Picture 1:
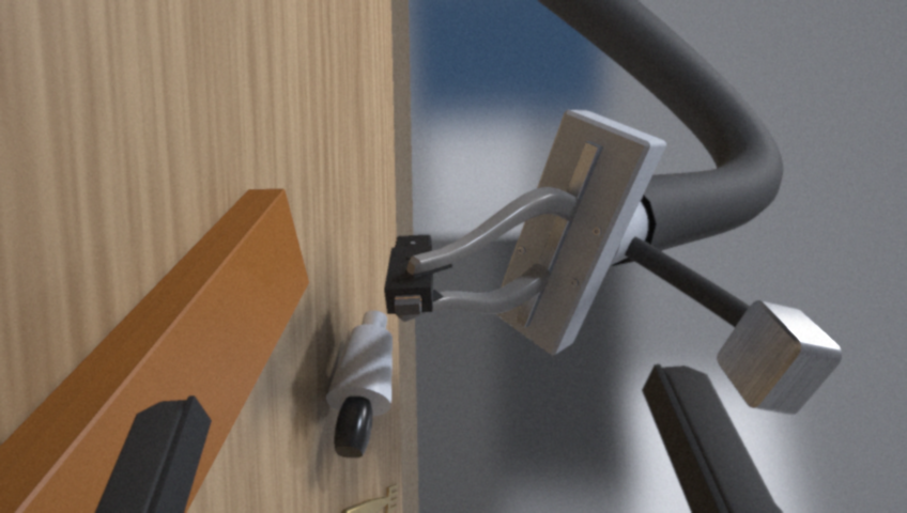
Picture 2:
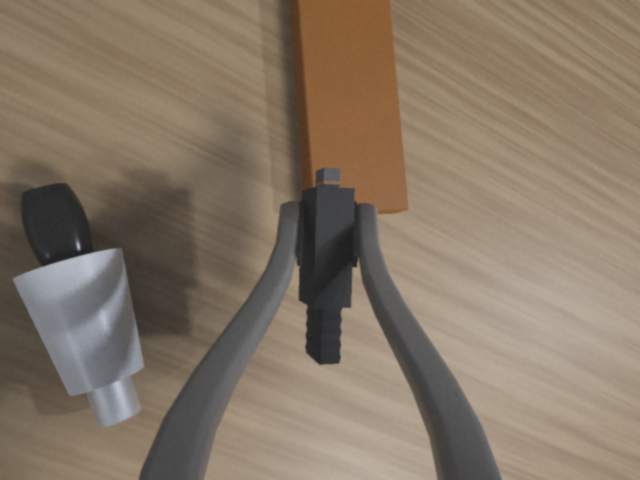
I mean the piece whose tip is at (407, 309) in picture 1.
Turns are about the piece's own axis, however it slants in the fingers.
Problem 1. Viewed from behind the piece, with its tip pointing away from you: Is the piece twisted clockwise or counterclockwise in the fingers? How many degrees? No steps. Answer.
Clockwise, 17.4°
